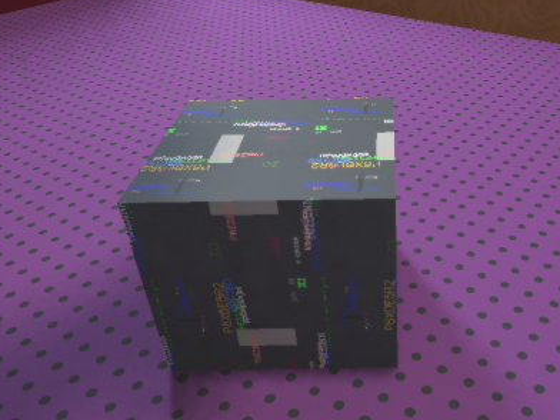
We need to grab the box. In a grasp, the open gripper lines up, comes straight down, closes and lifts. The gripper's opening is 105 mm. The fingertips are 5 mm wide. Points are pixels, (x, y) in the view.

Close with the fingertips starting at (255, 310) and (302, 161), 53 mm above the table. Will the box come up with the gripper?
No
